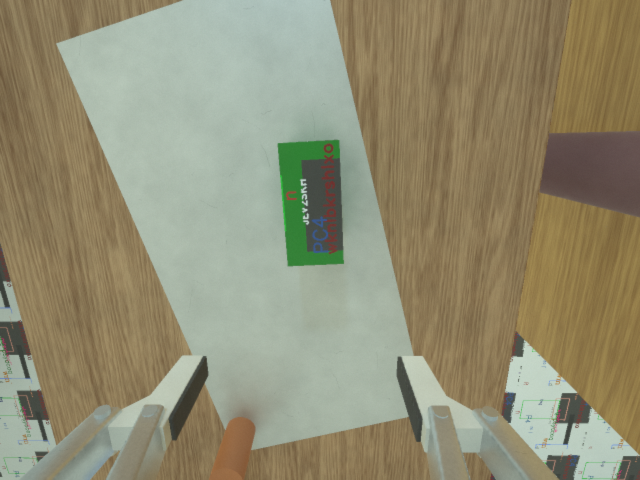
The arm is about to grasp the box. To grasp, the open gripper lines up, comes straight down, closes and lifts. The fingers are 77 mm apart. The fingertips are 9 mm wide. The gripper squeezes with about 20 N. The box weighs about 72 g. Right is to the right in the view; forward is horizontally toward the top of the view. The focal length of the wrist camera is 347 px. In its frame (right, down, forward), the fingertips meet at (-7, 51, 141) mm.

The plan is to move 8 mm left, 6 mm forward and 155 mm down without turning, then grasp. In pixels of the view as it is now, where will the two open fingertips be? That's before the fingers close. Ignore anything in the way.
(257, 243) and (350, 242)

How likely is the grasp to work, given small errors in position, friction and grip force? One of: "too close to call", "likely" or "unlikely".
likely

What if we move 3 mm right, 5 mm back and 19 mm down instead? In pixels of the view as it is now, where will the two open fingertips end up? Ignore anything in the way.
(227, 347) and (393, 347)

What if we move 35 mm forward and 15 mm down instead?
(211, 270) and (394, 270)

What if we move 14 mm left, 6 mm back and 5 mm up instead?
(169, 387) and (362, 387)

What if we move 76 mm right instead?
(394, 367) and (586, 367)
